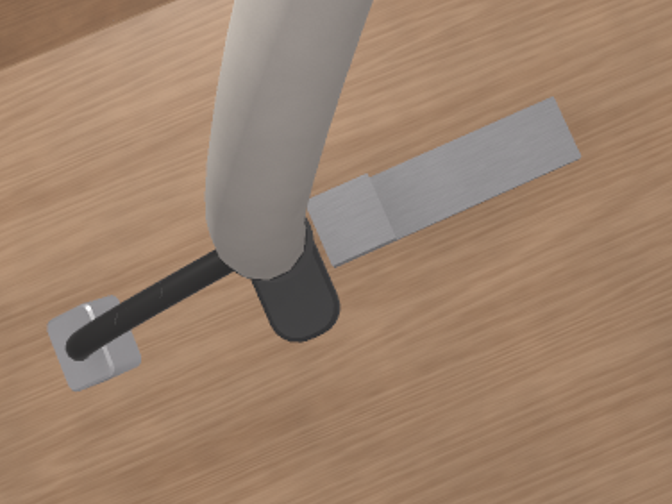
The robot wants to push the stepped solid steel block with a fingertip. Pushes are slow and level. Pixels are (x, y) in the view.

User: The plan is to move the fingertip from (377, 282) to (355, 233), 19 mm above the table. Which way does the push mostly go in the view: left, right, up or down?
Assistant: up

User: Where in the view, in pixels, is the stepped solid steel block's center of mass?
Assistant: (411, 195)

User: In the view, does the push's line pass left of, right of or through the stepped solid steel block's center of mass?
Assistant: Left of it

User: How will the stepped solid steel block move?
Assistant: It slides, and turns clockwise by about 20° (seen from above).
